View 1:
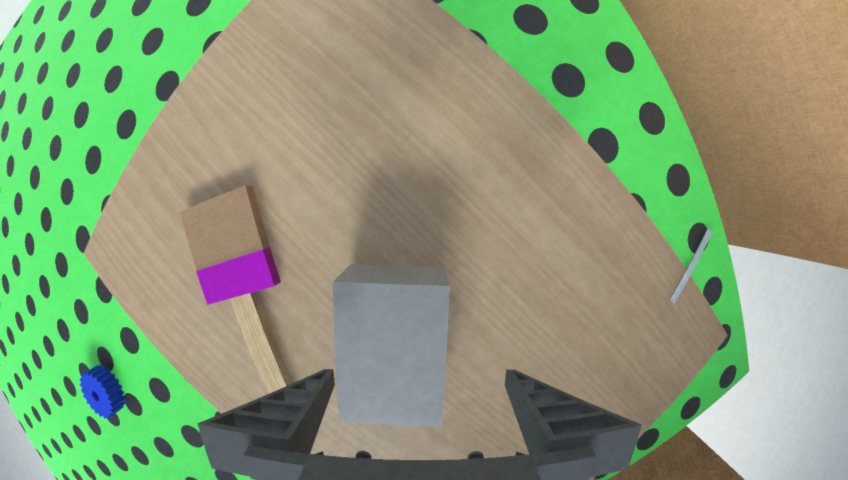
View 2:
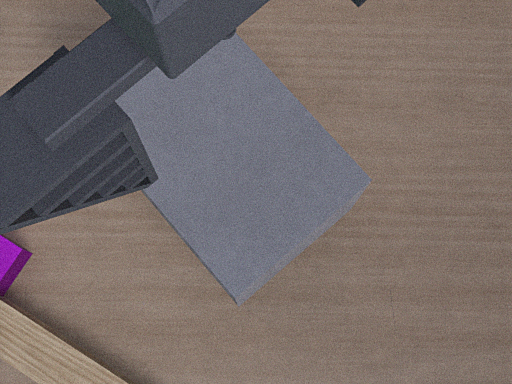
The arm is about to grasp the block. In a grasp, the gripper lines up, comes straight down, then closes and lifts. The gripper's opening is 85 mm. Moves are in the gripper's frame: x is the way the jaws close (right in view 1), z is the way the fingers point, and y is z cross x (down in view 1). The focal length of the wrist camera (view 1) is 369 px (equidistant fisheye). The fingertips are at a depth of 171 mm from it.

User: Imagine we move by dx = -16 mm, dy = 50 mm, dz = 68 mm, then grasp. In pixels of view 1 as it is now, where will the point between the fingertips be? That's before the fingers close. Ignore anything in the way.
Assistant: (397, 395)

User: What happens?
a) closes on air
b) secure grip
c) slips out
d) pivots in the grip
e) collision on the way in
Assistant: b

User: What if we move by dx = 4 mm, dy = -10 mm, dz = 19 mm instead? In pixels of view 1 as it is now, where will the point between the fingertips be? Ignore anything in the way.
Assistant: (427, 346)
